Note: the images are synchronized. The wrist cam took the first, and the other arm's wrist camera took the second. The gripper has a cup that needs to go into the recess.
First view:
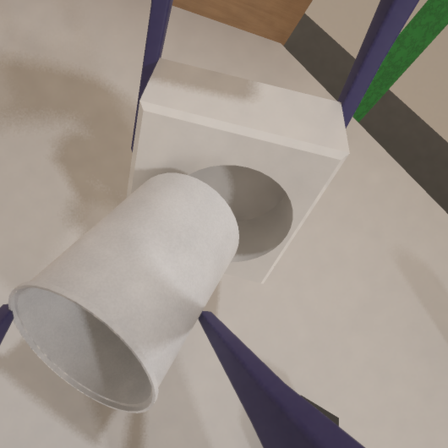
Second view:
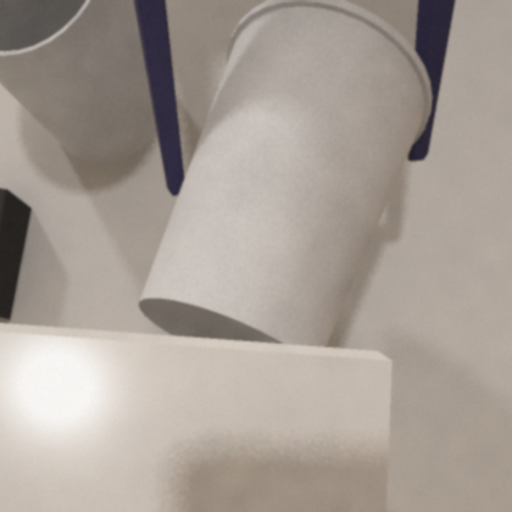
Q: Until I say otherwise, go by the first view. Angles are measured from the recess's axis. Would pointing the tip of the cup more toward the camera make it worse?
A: No

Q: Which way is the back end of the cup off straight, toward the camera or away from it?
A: Toward the camera, by 3.7°.

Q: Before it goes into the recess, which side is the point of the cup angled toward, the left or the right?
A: It's angled toward the right.

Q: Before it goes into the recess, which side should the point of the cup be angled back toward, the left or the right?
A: It should be angled back toward the left.

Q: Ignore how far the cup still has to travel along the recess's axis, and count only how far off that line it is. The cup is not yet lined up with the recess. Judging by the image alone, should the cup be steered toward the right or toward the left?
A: Toward the right
